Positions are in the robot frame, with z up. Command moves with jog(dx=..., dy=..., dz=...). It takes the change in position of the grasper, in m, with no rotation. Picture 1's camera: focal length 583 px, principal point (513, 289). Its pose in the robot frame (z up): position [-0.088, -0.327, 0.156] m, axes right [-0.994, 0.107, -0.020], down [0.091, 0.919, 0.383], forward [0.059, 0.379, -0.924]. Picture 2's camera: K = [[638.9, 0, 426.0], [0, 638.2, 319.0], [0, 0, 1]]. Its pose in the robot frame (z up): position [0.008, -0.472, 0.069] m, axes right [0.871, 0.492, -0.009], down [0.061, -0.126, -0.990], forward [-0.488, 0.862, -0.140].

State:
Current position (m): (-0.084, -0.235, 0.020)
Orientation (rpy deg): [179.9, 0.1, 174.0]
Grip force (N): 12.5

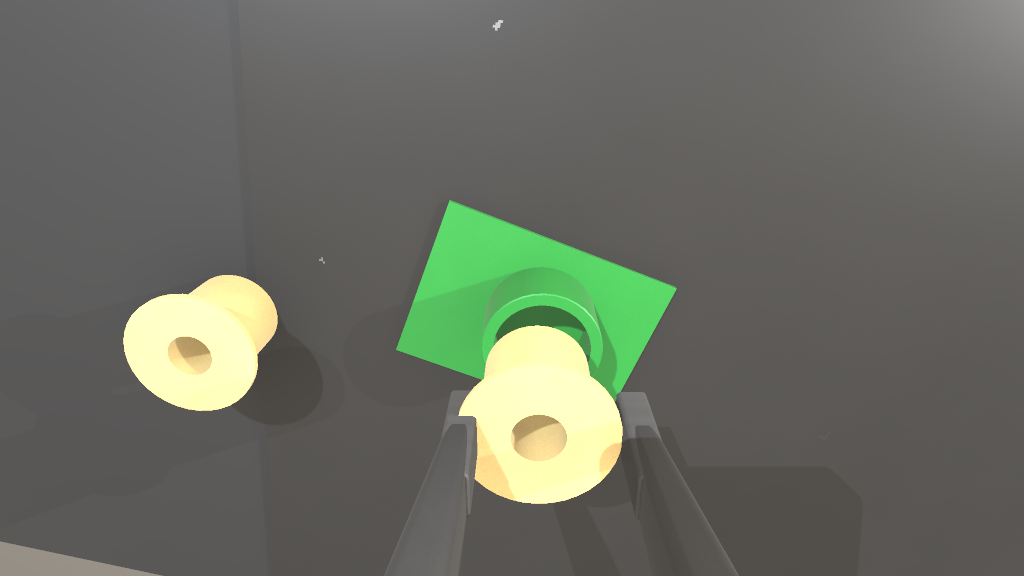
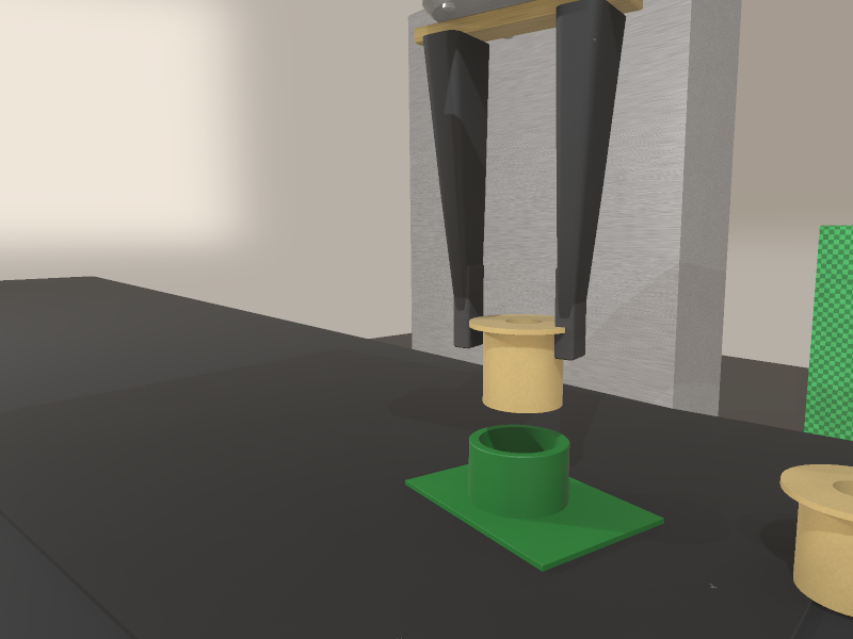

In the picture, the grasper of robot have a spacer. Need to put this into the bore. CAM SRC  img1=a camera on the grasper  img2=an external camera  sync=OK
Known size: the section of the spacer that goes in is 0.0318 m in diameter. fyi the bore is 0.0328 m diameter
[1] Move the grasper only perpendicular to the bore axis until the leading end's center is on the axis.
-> jog(dx=-0.002, dy=0.001, dz=0.000)
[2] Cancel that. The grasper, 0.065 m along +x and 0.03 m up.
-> jog(dx=0.065, dy=0.000, dz=0.030)
